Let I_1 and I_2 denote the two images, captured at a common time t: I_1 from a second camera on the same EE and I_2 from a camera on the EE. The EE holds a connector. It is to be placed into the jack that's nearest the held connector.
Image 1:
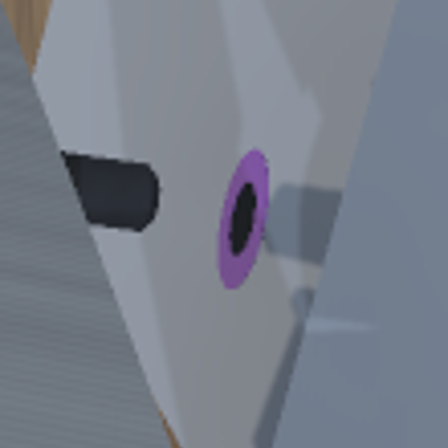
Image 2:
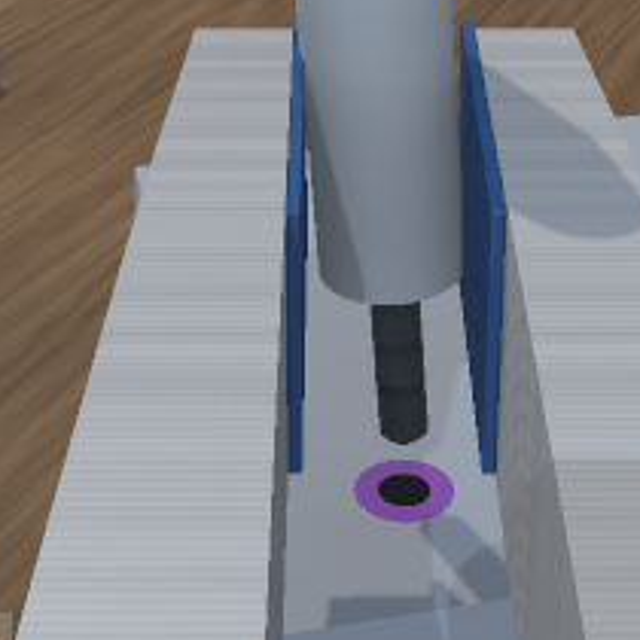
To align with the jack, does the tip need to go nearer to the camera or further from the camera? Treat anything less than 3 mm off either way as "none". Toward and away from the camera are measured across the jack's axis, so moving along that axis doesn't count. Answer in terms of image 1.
none
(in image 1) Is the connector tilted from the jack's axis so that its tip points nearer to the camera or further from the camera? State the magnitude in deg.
nearer, 1 deg
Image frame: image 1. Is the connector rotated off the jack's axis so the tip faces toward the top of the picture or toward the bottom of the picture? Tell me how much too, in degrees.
up, 4 deg
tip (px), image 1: [153, 199]
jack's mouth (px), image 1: [243, 219]
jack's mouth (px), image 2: [404, 490]
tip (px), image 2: [404, 434]
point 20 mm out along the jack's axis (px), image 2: [408, 247]
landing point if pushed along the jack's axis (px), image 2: [403, 489]
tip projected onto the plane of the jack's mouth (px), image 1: [242, 218]
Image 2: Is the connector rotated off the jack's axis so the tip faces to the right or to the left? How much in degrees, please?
right, 4 deg
